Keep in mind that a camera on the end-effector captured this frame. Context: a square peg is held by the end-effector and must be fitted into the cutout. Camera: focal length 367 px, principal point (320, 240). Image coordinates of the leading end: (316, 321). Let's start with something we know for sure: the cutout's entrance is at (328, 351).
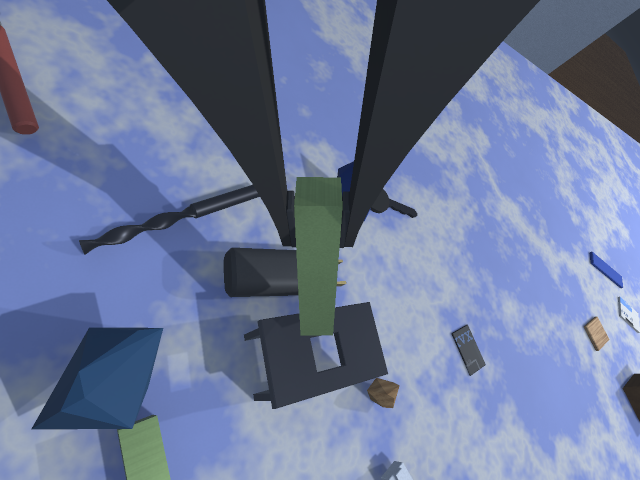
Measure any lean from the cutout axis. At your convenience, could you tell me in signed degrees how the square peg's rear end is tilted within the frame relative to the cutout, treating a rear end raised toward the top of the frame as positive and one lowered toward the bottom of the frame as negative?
+28°

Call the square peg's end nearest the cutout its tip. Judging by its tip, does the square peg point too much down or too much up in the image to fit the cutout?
down

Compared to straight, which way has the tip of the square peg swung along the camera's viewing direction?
Away from the camera

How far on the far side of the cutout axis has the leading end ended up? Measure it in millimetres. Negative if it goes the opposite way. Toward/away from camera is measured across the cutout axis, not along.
-7

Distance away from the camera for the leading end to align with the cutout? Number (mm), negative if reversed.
7

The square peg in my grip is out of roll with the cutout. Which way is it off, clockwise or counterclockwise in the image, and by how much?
Clockwise, by 20°.

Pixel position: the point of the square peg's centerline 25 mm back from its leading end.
(317, 284)

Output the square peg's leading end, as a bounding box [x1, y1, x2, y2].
[300, 307, 332, 335]

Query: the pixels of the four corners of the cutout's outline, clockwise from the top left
(310, 337), (338, 331), (345, 365), (317, 372)

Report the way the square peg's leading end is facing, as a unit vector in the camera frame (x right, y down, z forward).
[-0.01, 0.70, 0.71]

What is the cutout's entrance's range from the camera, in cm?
16.7 cm

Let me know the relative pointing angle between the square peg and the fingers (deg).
21

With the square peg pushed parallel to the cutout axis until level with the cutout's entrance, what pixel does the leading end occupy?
(307, 324)

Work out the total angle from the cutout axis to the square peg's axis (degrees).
35
